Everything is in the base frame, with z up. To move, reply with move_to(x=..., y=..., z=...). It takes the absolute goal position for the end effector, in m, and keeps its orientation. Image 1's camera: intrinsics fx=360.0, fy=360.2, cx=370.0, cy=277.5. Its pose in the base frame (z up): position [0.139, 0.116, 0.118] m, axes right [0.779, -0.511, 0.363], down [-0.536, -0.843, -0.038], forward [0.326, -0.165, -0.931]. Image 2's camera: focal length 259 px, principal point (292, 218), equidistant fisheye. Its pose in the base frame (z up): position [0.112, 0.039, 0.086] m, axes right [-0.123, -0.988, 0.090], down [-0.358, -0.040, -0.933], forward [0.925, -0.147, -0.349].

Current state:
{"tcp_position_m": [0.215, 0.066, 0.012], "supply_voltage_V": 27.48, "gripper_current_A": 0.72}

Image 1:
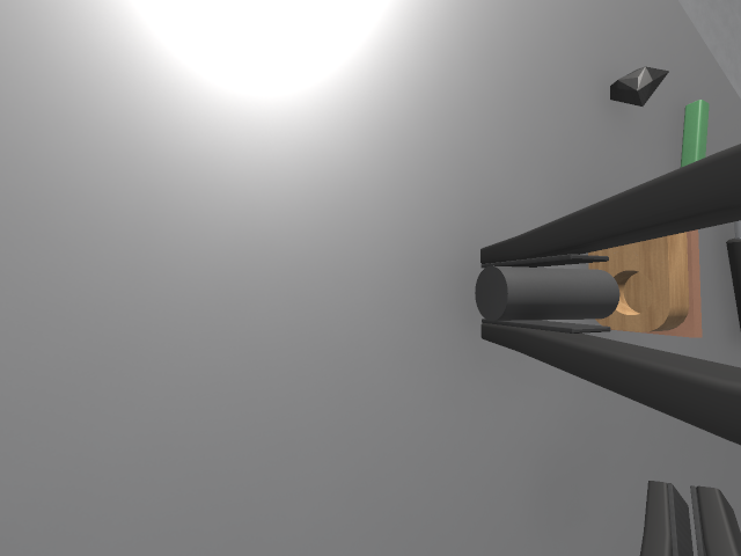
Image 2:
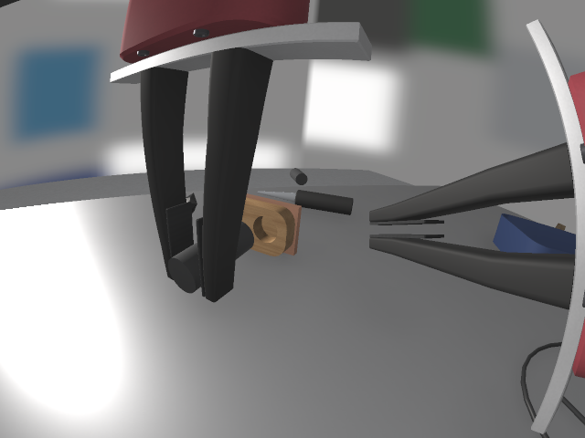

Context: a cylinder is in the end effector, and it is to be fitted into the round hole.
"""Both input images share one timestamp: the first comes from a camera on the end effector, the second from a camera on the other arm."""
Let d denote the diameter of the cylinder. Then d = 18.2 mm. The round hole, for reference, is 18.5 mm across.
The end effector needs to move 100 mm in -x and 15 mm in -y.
move_to(x=0.115, y=0.051, z=0.012)

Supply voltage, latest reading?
27.48 V
